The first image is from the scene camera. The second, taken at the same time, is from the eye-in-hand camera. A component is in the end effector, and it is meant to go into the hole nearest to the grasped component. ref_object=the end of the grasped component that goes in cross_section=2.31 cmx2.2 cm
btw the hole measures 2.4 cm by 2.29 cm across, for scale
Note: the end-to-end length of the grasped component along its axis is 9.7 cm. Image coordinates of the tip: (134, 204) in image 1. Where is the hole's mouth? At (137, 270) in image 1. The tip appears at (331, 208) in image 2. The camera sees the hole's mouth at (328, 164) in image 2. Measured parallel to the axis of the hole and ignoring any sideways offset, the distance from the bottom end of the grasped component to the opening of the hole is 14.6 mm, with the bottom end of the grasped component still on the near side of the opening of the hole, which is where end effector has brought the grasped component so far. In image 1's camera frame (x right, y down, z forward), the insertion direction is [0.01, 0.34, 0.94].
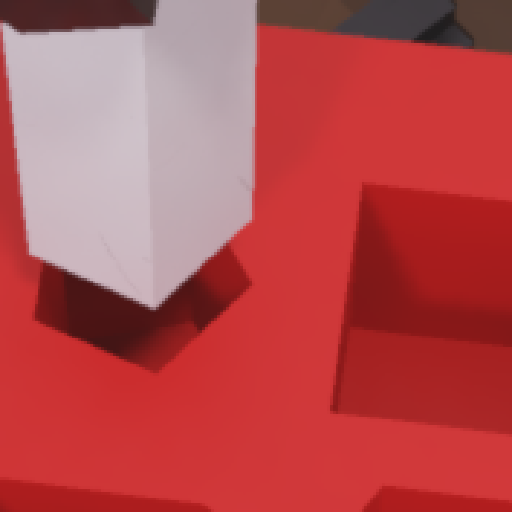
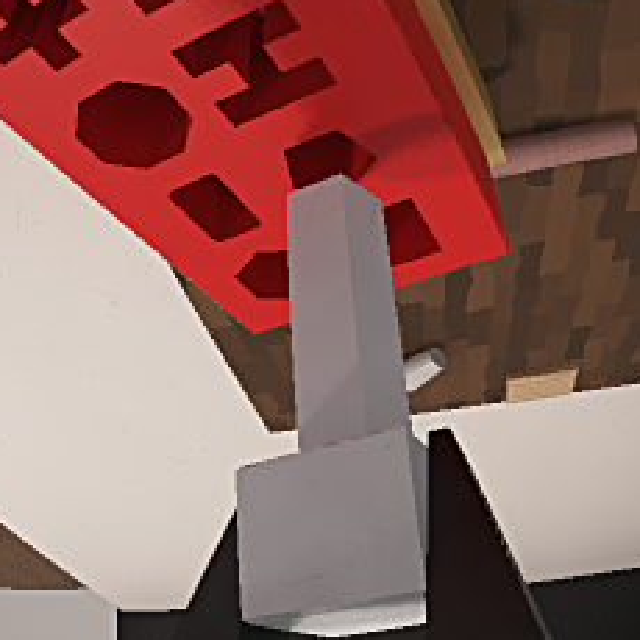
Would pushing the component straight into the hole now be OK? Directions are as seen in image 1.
Yes. It's lined up and straight, so slide it straight in.
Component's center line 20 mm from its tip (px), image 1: (129, 102)
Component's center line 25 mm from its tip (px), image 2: (338, 293)
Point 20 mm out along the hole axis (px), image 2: (332, 224)
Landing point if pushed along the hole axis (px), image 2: (328, 165)
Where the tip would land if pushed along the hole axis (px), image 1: (138, 271)
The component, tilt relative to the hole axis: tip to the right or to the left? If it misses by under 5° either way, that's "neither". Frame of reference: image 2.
neither
